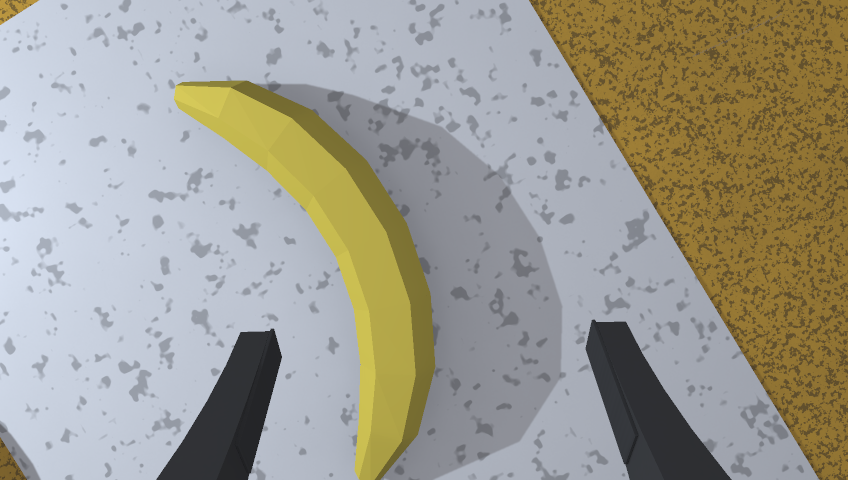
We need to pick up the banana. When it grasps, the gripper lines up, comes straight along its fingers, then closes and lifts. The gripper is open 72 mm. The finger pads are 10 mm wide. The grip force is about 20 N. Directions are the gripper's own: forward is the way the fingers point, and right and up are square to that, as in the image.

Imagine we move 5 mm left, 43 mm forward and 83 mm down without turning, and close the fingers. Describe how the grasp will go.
It's held firmly, and lifts cleanly.

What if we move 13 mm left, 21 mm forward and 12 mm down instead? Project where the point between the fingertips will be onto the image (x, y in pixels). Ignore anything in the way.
(384, 313)

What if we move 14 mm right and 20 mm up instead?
(498, 271)
